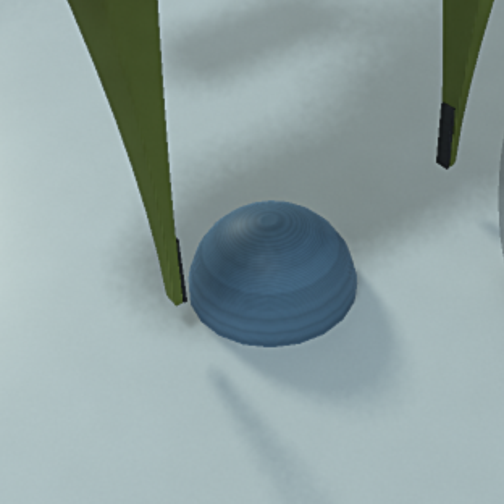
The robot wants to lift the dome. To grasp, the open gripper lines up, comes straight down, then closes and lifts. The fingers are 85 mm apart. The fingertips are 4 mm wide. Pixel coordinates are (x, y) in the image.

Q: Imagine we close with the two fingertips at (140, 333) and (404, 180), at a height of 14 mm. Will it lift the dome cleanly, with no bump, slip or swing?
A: No
